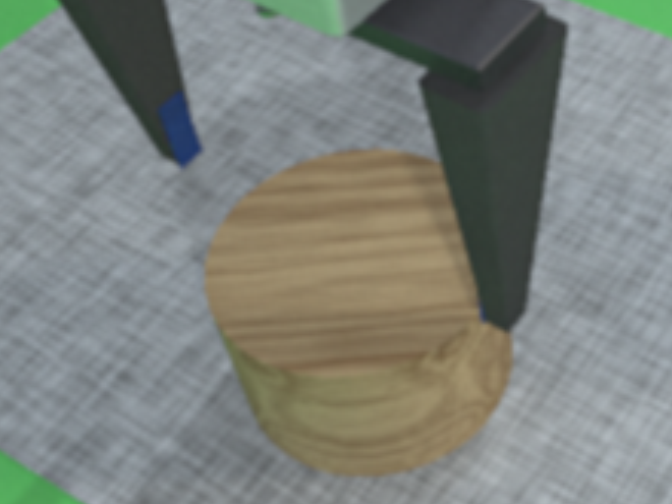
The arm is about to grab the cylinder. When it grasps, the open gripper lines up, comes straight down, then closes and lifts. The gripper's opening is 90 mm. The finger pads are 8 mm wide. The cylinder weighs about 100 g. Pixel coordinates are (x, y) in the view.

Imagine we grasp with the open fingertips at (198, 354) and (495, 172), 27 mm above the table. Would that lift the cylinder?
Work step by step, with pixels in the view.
Way in: clear.
The fingers overlap it by 17 mm from their tips.
Width at the pads: 66 mm
Once gripped, the pads press on it about 15° from head-on.
Weight: about 100 g
Center of mass: (368, 309), 12 mm horizontally from the middle of where it's gripped
The pads can hold that.
Answer: Yes
